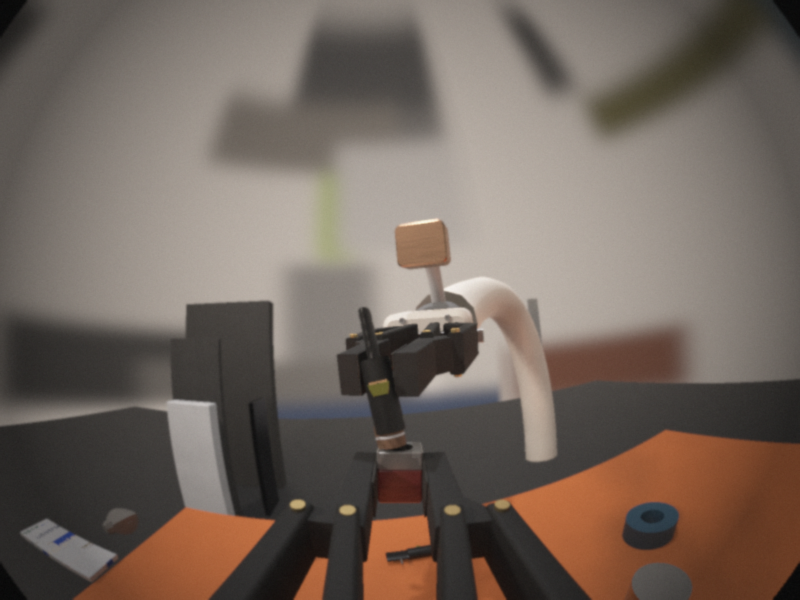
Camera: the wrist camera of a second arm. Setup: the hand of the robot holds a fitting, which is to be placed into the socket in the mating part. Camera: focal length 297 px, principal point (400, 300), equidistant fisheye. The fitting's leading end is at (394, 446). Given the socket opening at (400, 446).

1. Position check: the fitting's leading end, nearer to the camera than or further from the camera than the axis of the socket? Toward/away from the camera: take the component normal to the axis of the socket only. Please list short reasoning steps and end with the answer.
Tip at (394, 446), socket at (400, 446)
Gap along the axis ≈ 1.7 mm
Pushed straight in, it lands at (394, 449)
Its miss has a component of 2.9 px nearer to the camera
Scale that way ≈ 0.75 px/mm
Offset = 2.9 / 0.75 = 3.9 mm
Answer: Nearer
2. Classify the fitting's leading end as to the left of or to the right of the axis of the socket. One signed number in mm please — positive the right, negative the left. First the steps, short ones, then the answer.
Tip at (394, 446), socket at (400, 446)
Gap along the axis ≈ 1.7 mm
Pushed straight in, it lands at (394, 449)
Its miss has a component of 5.2 px to the left
Scale that way ≈ 2.46 px/mm
Offset = 5.2 / 2.46 = 2.1 mm
Answer: -2.1
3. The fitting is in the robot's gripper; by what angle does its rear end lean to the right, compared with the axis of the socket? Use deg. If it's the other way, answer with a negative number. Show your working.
Tip at (394, 446)
50 mm back along its center line: (367, 328)
If it were straight, that would be at (394, 322)
The difference has a component of 27.7 px to the left
At about 2.45 px/mm, that's 27.7 / 2.45 = 11.3 mm
Its rear end leans asin(11.3 / 50) = 13° that way, so its tip points to the right
Answer: -13
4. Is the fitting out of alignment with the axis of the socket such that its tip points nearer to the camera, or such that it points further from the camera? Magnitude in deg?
7 degrees nearer
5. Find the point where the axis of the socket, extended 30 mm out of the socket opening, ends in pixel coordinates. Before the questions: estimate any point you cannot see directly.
(400, 376)
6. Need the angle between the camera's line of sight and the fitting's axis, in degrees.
80
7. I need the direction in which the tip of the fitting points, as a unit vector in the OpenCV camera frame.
[0.23, 0.93, -0.29]
